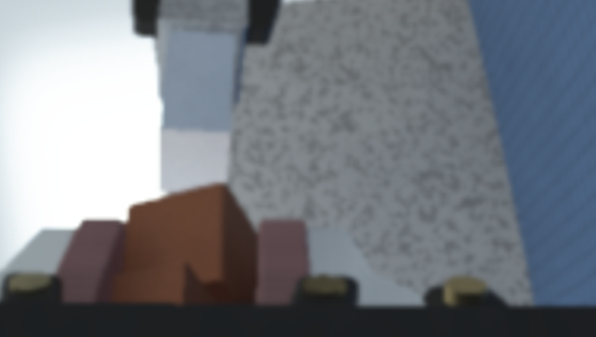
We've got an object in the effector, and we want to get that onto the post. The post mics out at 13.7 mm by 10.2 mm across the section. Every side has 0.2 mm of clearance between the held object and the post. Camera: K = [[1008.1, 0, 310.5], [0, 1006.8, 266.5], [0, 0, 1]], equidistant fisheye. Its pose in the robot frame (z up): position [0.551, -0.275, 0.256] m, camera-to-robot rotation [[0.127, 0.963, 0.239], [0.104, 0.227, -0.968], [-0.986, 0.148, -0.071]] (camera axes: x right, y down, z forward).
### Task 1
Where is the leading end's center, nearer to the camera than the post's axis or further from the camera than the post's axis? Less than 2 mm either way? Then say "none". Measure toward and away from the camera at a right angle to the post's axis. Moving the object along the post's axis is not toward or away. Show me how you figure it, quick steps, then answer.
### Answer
Leading end at [200, 230], post at [192, 164]
Gap along the axis ≈ 12.5 mm
Pushed straight on, it lands at [204, 162]
Its miss has a component of 2.6 px nearer to the camera
Scale that way ≈ 4.7 px/mm
Offset = 2.6 / 4.7 = 0.6 mm
Answer: none
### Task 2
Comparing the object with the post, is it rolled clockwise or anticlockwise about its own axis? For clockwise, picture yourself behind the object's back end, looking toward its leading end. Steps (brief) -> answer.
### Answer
Across its leading end, its midline runs from [153, 240] to [250, 219]
Matched to the post, that would run from [148, 226] to [253, 233]
So it's rolled about 25° anticlockwise
Answer: Anticlockwise
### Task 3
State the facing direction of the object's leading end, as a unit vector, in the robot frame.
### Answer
[-0.66, -0.74, -0.14]
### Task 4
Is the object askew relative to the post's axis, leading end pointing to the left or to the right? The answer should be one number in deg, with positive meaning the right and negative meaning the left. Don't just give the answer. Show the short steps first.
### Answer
Leading end at [200, 230]
10 mm back along its center line: [197, 291]
If it were straight, that would be at [197, 289]
The difference has a component of 0.1 px to the left
At about 7.68 px/mm, that's 0.1 / 7.68 = 0.0 mm
Its back end leans asin(0.0 / 10) = 0° that way
Answer: 0
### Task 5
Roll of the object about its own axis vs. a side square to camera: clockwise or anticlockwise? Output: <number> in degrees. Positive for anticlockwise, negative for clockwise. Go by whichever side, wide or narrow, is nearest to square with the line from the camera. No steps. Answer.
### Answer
25
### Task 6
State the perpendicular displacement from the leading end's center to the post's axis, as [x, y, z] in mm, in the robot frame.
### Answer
[0.1, -0.4, 1.8]
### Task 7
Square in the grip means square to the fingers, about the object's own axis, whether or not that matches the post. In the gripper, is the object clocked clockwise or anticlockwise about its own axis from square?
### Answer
Anticlockwise
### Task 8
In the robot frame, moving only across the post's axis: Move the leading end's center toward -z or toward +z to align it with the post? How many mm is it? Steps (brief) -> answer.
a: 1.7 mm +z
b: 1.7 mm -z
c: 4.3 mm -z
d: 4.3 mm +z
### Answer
Move to the right ≈ -1.7 mm, along [0.21, 0.00, -0.98]
Move further from the camera ≈ 0.5 mm, along [0.75, -0.64, 0.16]
z: -1.7 × -0.98 + 0.5 × 0.16 = 1.7 mm
Answer: a
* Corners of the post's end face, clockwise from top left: [158, 128], [230, 133], [224, 197], [156, 193]
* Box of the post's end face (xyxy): [156, 128, 230, 197]
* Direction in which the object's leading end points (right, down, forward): [-0.02, -0.82, 0.57]
